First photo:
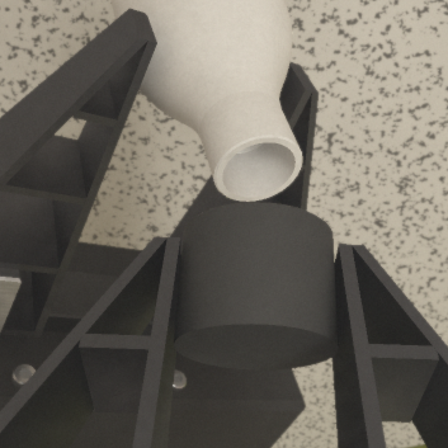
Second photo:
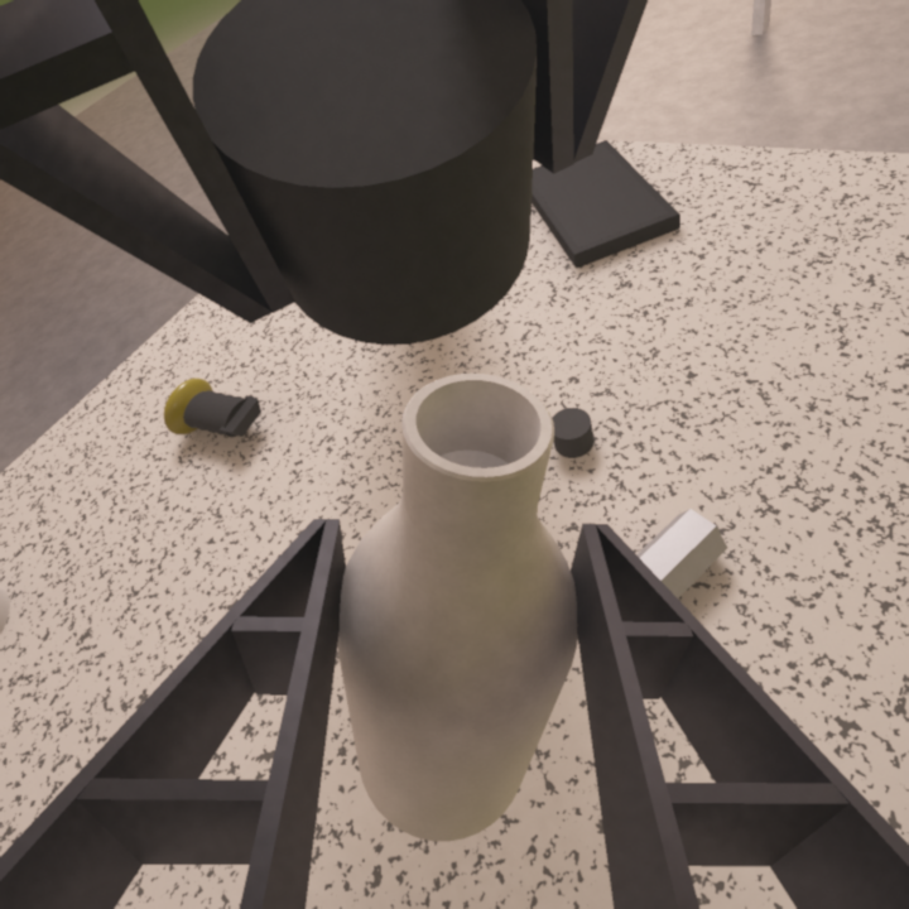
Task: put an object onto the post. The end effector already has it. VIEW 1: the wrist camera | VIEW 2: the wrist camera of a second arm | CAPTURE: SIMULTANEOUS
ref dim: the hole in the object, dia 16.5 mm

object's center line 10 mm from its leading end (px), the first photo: (256, 309)

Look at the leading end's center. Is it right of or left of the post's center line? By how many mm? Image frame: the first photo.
3.4 mm left
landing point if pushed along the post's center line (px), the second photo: (404, 399)
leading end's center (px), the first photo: (258, 236)

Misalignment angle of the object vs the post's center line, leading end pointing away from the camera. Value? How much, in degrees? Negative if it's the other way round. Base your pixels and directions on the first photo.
-9.3

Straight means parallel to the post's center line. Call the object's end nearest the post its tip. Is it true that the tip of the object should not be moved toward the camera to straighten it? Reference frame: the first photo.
Yes
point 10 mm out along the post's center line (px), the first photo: (277, 218)

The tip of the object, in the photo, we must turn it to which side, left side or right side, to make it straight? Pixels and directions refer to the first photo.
left

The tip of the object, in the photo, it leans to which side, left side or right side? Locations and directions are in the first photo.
right
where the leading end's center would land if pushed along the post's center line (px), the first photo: (227, 150)
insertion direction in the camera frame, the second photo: [-0.05, 0.68, 0.73]
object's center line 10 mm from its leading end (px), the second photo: (378, 130)

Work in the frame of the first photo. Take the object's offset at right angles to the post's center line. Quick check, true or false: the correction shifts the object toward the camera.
False
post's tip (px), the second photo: (478, 421)
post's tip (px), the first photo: (259, 170)
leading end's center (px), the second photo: (403, 239)
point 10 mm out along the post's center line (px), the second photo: (488, 335)
